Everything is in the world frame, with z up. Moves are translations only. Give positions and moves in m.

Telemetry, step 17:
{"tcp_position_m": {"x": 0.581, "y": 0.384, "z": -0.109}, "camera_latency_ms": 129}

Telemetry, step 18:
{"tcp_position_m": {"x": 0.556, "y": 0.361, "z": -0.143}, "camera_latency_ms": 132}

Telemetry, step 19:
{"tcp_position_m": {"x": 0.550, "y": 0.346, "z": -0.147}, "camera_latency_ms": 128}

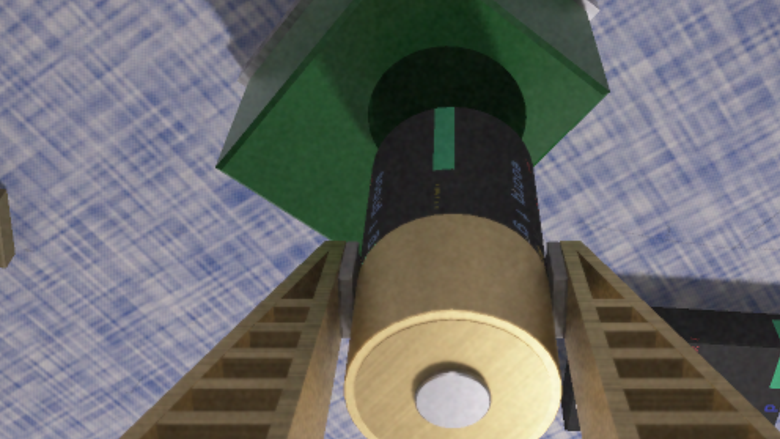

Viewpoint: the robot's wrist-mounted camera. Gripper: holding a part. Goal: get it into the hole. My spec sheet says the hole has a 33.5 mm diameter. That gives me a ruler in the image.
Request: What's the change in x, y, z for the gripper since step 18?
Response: {"x": -0.006, "y": -0.015, "z": -0.004}
